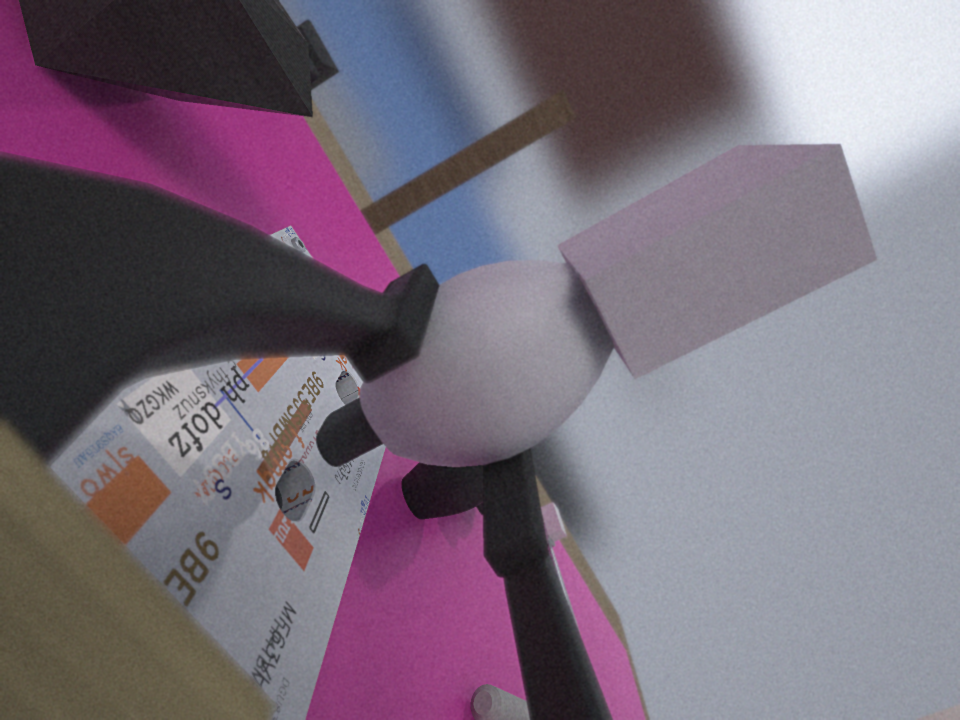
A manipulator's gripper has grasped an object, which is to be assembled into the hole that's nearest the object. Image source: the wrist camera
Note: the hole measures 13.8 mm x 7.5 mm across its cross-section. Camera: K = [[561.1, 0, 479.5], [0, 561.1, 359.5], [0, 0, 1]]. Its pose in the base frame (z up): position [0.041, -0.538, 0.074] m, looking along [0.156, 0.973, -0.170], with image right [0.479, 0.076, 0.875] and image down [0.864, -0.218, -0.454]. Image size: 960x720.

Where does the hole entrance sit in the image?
(296, 488)
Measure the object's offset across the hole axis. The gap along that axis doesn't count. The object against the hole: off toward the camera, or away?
away
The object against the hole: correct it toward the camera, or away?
toward the camera
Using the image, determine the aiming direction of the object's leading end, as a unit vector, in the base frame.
[0.01, 0.00, -1.00]
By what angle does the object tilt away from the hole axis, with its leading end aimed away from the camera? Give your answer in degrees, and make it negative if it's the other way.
0.1
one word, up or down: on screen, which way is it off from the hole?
up
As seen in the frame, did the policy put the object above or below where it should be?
Above
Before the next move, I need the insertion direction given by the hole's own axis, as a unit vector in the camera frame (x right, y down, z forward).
[-0.87, 0.45, 0.17]
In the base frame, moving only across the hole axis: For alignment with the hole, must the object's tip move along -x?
No
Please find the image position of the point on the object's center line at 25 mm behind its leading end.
(455, 375)
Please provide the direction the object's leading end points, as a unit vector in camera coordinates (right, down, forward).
[-0.87, 0.46, 0.17]
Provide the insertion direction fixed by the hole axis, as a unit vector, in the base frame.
[0.00, 0.00, -1.00]
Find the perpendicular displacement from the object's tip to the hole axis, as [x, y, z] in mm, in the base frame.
[4.5, -2.0, 0.0]
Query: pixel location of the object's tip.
(332, 440)
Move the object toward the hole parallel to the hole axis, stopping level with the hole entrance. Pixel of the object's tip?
(287, 463)
